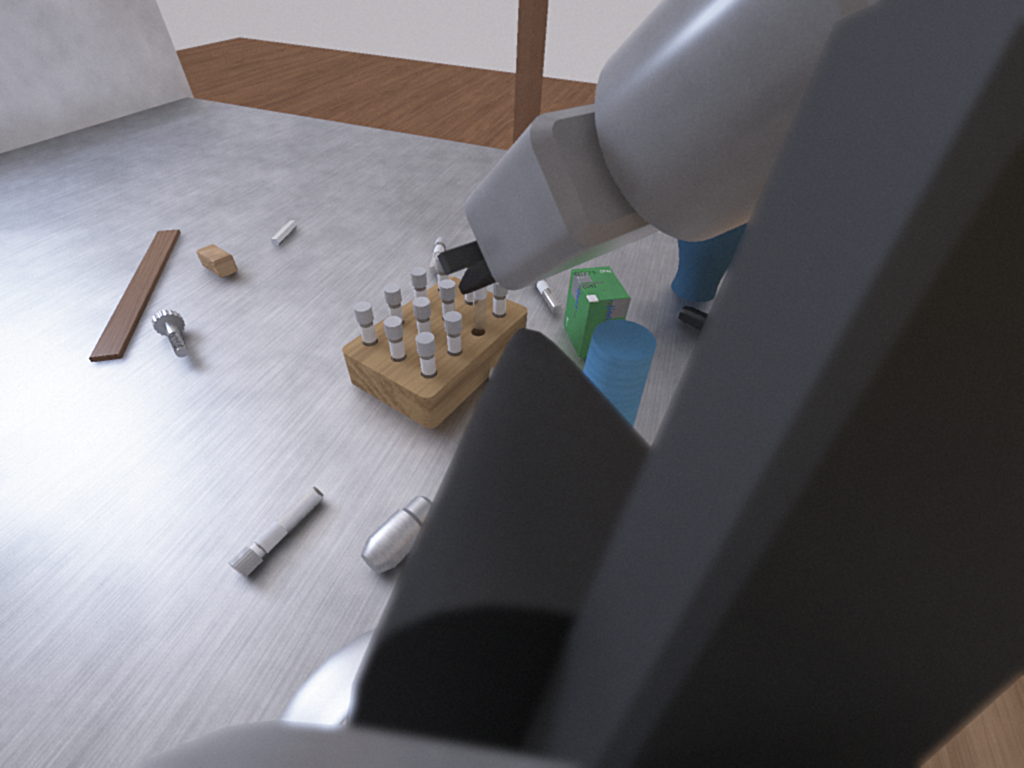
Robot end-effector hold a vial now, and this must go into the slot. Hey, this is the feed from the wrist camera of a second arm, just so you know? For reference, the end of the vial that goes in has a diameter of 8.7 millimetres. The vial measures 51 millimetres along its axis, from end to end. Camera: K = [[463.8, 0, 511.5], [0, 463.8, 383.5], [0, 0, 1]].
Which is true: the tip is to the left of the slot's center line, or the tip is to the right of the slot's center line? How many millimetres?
right, 1.5 mm

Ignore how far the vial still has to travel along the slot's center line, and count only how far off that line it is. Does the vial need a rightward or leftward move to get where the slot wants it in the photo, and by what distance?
Leftward, 1.5 mm

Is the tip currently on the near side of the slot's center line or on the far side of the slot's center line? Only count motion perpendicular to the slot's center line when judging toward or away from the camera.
far side

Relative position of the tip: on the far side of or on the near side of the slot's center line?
far side

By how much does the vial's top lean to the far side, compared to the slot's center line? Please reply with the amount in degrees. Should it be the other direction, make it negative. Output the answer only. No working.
1

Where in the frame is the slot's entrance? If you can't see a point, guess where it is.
[478, 331]

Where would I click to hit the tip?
[480, 326]

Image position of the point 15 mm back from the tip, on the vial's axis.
[480, 308]

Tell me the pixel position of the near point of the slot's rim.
[478, 336]

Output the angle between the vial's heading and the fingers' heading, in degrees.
46 deg

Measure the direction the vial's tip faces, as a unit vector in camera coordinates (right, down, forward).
[-0.04, 0.72, 0.69]

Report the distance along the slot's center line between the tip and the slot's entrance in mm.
0.2 mm

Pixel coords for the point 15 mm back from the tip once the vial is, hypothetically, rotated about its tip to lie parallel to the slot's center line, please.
[480, 308]

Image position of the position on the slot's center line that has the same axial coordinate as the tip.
[478, 331]

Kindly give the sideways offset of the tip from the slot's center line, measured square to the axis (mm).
5.8 mm
